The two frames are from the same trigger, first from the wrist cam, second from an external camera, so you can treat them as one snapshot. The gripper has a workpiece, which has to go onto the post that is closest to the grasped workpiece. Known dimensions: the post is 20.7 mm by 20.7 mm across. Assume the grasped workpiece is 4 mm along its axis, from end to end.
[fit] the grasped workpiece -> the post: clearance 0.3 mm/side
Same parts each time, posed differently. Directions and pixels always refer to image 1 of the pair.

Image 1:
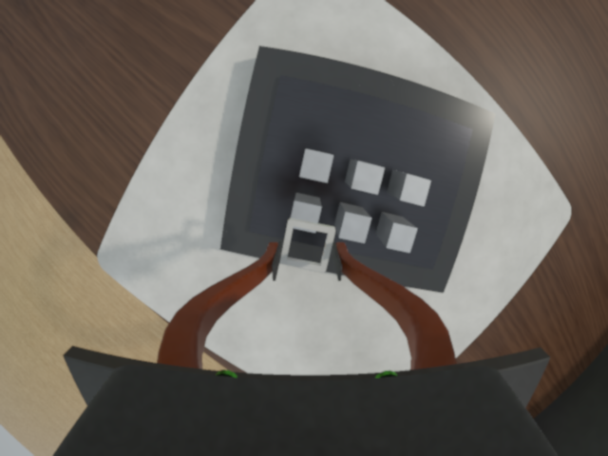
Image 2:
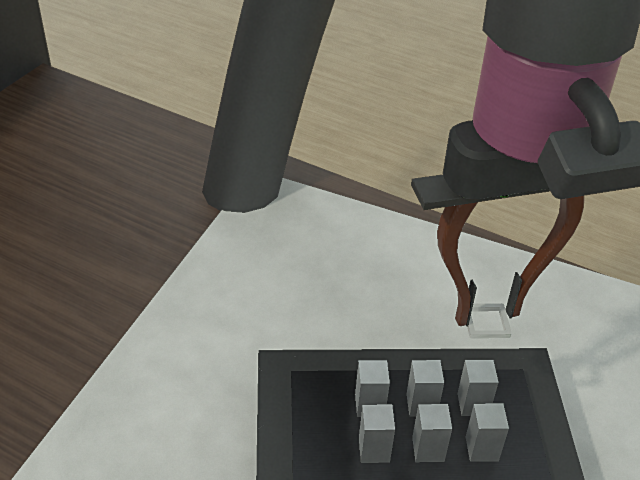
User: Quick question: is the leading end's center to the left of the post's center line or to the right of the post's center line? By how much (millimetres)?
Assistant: right, 1.7 mm
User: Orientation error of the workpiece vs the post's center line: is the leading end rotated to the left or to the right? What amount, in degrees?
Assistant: 0.0 deg
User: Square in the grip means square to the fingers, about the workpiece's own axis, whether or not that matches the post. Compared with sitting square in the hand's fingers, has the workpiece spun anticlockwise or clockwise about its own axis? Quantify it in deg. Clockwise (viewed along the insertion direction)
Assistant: clockwise, 11.6 deg
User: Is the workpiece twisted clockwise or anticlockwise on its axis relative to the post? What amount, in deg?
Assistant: anticlockwise, 0.7 deg
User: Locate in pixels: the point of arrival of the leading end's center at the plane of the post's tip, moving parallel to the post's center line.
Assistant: (307, 225)

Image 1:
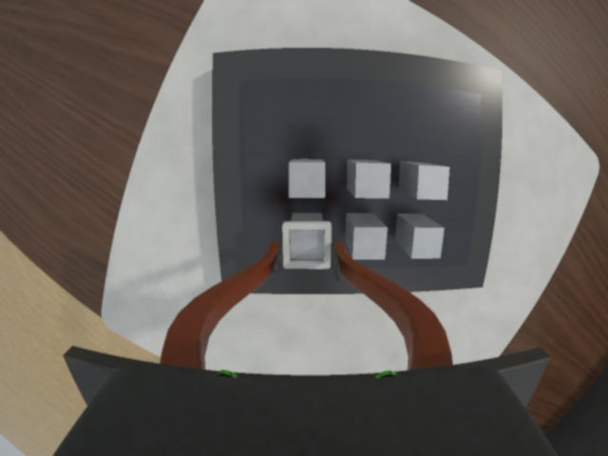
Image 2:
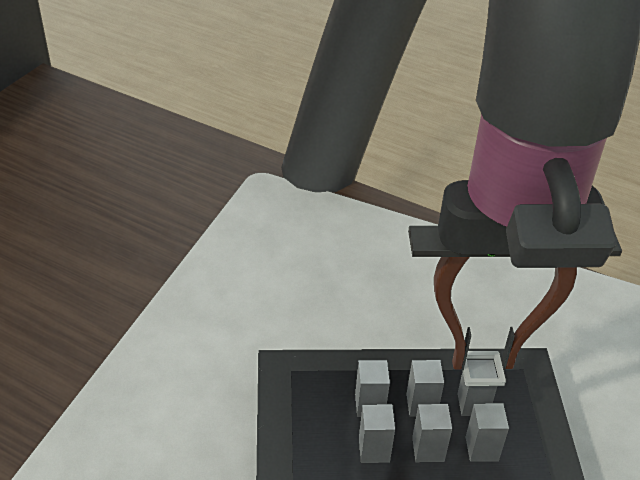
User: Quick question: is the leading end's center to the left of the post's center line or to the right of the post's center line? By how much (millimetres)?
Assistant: 0.0 mm
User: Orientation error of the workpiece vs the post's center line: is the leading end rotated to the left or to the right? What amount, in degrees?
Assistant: 0.0 deg
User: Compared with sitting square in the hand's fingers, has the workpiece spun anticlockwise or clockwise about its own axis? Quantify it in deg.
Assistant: 0.0 deg
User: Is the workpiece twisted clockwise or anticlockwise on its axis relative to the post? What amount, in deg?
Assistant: 0.0 deg
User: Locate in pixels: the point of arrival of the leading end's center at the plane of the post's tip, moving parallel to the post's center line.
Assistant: (306, 243)

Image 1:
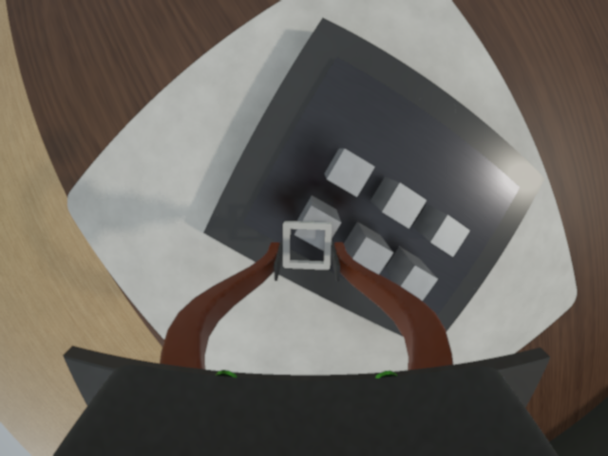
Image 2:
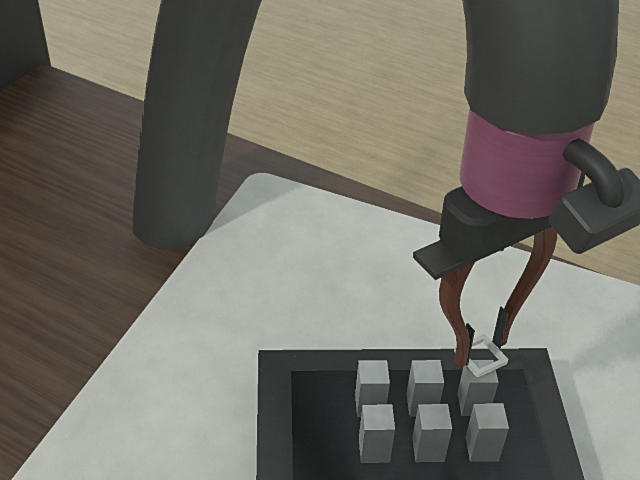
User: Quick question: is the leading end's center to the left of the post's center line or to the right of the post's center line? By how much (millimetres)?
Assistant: left, 6.2 mm
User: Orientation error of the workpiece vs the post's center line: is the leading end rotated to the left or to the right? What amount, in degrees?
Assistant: right, 2.2 deg
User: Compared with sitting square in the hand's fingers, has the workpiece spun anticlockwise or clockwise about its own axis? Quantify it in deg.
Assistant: clockwise, 1.1 deg
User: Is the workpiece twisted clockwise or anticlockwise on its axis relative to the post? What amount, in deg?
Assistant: anticlockwise, 28.5 deg
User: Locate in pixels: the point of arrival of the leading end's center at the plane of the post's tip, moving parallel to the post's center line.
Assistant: (307, 243)

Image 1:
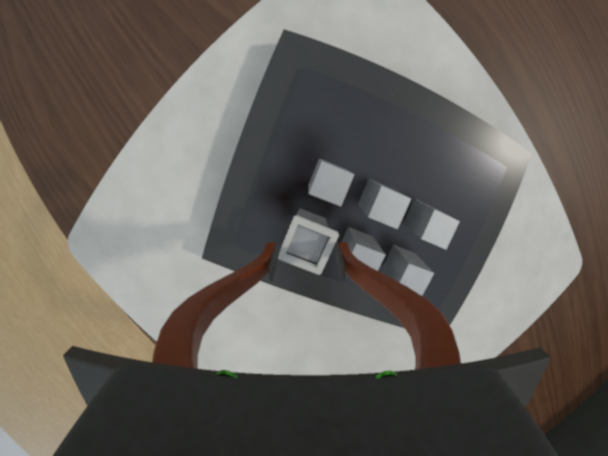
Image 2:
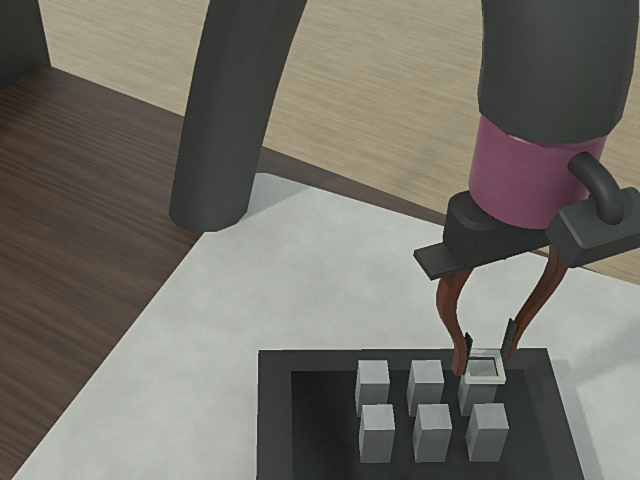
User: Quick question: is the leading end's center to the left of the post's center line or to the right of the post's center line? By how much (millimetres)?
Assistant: right, 0.1 mm
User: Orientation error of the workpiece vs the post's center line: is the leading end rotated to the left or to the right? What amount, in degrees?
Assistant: 0.0 deg
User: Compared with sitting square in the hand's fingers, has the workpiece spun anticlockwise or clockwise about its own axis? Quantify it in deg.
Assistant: clockwise, 22.3 deg
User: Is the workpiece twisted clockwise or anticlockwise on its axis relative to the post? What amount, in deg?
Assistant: clockwise, 1.2 deg
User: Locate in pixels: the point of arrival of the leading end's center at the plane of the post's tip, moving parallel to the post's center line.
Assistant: (307, 242)

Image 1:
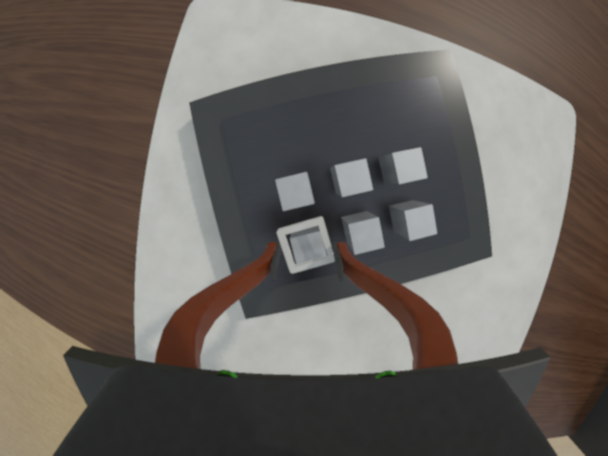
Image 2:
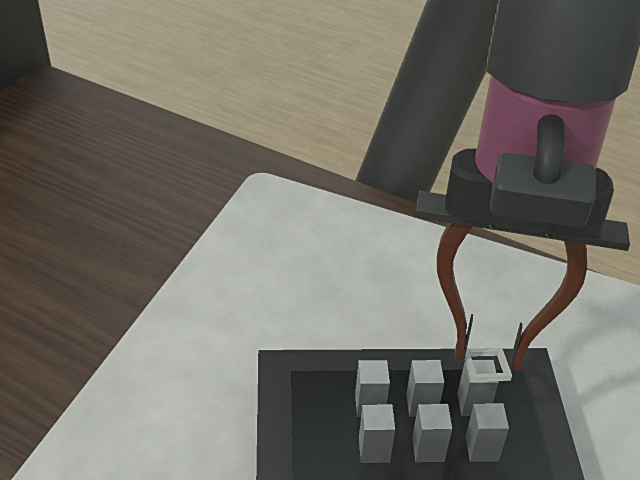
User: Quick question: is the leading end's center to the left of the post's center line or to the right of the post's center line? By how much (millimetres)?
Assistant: left, 1.8 mm
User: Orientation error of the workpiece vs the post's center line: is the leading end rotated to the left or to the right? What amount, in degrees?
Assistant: right, 0.1 deg
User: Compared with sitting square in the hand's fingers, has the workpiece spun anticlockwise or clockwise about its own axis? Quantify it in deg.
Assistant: anticlockwise, 16.7 deg
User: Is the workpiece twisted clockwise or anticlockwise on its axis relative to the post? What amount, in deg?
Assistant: anticlockwise, 3.2 deg
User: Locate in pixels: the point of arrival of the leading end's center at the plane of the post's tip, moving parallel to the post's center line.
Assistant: (306, 240)
